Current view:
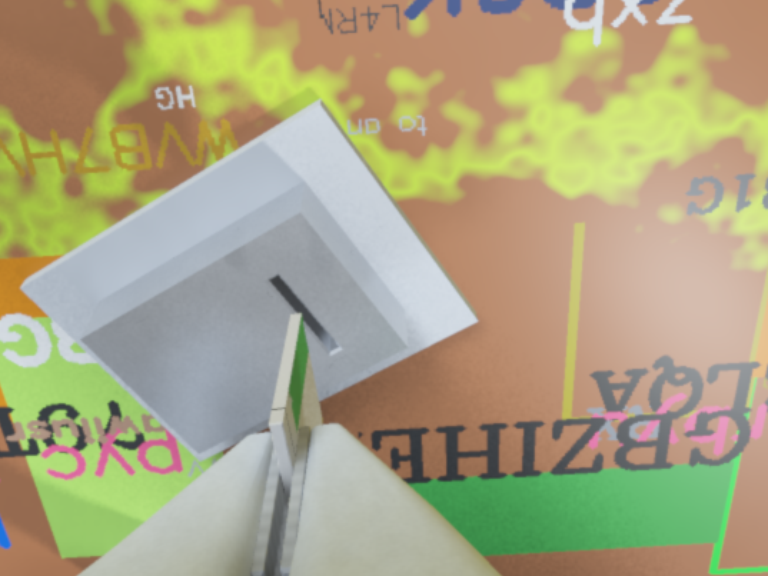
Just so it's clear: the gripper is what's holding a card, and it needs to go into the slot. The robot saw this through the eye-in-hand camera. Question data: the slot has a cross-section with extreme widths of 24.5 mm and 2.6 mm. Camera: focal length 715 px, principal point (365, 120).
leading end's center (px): (307, 367)
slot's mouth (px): (304, 316)
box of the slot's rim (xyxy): [268, 276, 339, 353]
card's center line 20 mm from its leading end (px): (297, 436)
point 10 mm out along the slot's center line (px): (301, 346)
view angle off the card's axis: 34 degrees
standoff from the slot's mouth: 22.3 mm
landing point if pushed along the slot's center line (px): (312, 296)

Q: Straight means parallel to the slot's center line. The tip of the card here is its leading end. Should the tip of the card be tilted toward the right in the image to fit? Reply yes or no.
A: no

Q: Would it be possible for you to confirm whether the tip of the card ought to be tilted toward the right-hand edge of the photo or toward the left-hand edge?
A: It ought to be tilted toward the left-hand edge.

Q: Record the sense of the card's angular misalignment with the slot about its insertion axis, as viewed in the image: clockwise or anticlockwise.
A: clockwise

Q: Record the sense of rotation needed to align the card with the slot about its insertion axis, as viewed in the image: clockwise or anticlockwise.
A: anticlockwise

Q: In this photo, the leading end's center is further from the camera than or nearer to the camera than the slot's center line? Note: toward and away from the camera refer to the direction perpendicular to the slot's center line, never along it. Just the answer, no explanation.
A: nearer

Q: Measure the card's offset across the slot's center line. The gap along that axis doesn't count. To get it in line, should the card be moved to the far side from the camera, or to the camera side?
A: To the far side from the camera, 5.7 mm.

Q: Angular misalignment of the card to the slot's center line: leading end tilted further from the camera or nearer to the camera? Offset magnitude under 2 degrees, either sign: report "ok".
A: further

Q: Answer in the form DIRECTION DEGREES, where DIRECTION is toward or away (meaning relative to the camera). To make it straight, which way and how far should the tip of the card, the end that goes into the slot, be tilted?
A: toward 9
